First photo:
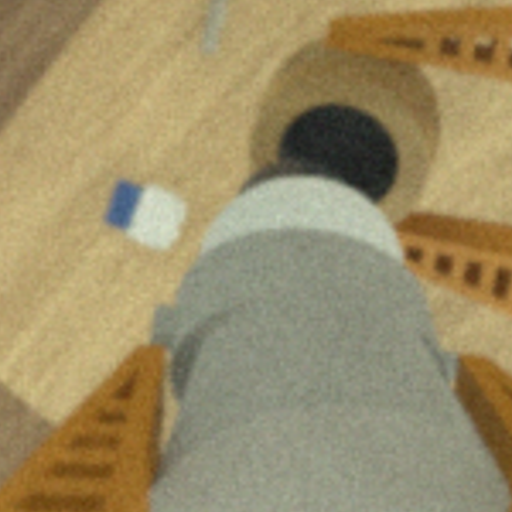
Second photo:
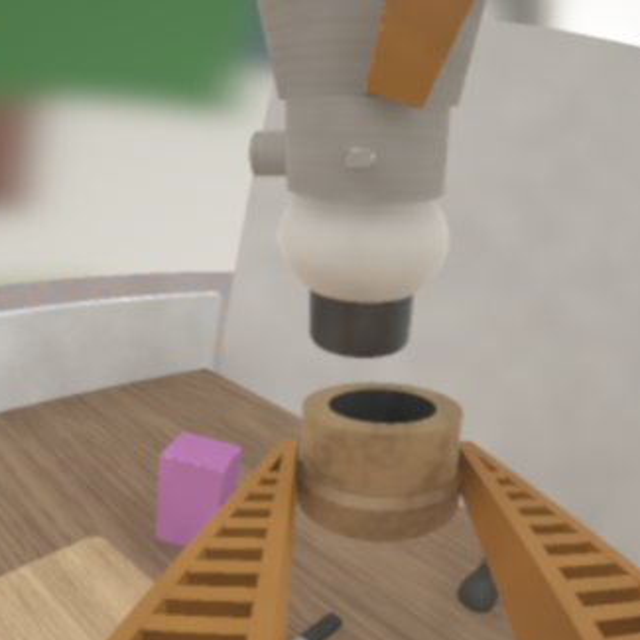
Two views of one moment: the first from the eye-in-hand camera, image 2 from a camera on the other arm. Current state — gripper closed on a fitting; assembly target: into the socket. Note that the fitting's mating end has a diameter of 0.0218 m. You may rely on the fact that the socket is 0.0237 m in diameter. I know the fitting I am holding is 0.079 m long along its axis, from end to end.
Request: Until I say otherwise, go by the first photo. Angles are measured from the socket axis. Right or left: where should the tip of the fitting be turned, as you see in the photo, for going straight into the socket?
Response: right
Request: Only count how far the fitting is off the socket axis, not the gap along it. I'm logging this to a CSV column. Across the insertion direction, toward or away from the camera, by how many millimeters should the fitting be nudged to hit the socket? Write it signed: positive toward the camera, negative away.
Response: 6.1
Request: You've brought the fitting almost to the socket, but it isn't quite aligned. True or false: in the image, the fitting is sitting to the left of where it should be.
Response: True
